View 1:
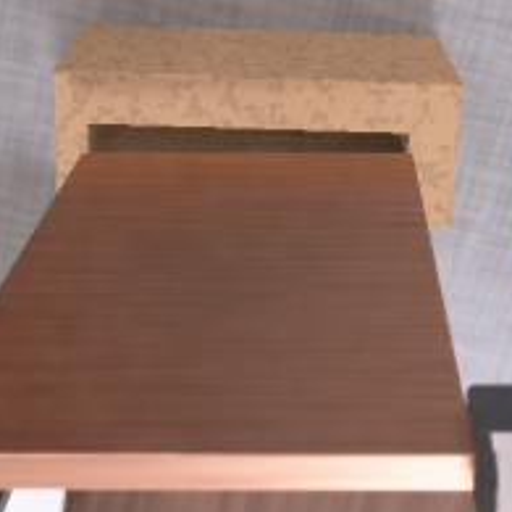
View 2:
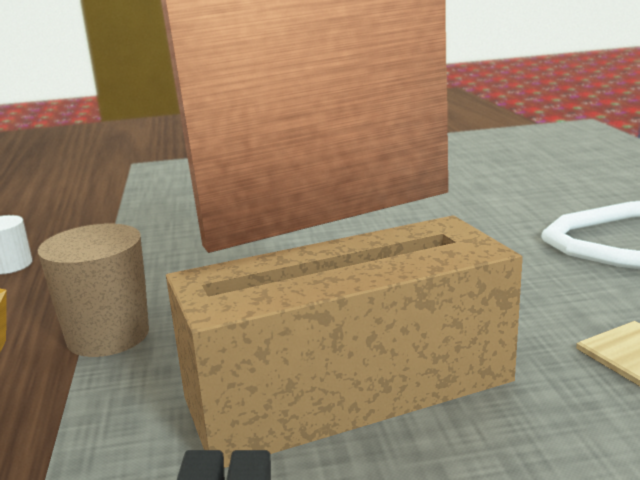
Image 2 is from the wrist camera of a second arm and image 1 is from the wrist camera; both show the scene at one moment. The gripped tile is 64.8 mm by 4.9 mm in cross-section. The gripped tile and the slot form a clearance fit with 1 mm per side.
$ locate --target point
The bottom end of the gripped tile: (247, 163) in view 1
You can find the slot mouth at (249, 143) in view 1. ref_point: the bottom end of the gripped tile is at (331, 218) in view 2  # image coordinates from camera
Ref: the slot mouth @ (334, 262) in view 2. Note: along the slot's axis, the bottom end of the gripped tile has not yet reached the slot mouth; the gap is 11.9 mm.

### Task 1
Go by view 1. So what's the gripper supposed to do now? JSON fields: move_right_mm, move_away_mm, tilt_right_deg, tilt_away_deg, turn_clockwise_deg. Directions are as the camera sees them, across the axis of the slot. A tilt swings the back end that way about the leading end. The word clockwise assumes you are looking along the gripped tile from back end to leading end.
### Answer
{"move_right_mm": -0.1, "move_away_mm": 0.5, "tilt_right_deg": 2, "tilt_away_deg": 0, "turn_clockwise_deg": 3}
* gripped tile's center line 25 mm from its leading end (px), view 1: (236, 219)
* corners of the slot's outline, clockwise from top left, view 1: (87, 123), (409, 133), (407, 163), (88, 154)
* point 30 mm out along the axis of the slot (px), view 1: (242, 205)
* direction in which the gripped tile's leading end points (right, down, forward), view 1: [0.00, -0.31, 0.95]
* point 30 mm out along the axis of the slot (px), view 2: (328, 147)
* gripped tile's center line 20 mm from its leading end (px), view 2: (325, 139)
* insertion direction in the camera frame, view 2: [0.05, 0.92, 0.39]
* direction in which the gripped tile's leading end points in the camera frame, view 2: [0.09, 0.91, 0.40]
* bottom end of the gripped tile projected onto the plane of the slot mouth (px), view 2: (334, 261)
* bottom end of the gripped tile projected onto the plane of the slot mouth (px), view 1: (250, 141)
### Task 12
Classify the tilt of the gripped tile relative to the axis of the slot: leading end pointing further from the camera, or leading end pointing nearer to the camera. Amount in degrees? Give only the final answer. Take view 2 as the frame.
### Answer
0.8 deg further
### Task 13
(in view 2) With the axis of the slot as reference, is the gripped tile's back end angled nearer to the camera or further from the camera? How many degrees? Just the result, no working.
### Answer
0.8 deg nearer
